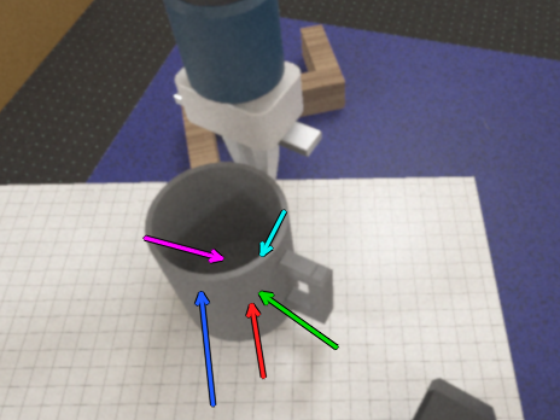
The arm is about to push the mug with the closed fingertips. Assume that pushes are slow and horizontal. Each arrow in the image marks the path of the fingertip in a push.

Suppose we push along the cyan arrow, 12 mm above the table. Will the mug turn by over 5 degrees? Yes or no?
No
